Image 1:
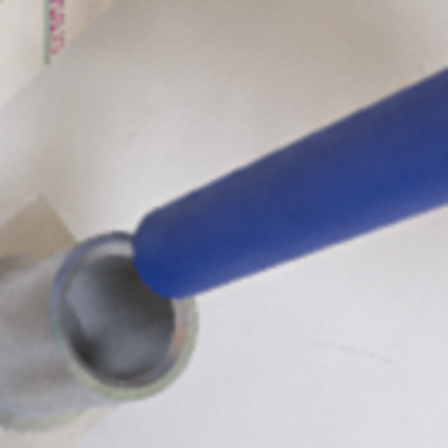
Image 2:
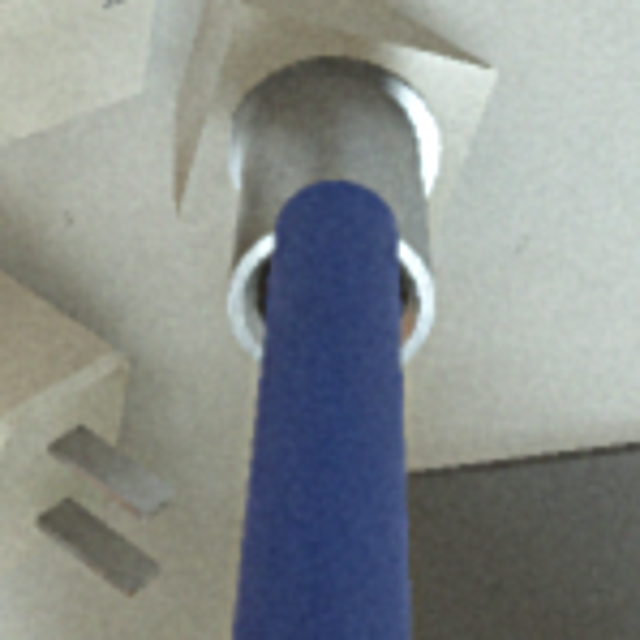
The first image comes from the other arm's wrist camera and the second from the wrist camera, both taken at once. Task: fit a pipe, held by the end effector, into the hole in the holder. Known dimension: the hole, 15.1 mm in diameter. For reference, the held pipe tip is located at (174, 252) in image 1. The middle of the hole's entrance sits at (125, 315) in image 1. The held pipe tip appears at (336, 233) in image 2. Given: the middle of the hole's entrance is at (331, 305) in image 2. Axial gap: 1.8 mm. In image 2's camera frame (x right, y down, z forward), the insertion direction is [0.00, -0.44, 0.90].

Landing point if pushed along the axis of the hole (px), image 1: (167, 254)
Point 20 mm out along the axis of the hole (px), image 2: (329, 449)
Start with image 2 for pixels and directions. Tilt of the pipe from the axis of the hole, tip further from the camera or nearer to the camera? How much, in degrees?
2° further
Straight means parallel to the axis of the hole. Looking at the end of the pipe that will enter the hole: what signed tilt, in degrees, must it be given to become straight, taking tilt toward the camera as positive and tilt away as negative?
2°
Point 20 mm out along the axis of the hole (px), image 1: (210, 290)
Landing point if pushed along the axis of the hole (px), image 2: (336, 222)
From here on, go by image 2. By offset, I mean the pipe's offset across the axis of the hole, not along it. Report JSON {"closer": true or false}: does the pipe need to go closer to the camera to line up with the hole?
{"closer": false}
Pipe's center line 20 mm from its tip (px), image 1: (263, 214)
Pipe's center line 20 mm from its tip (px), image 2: (331, 366)
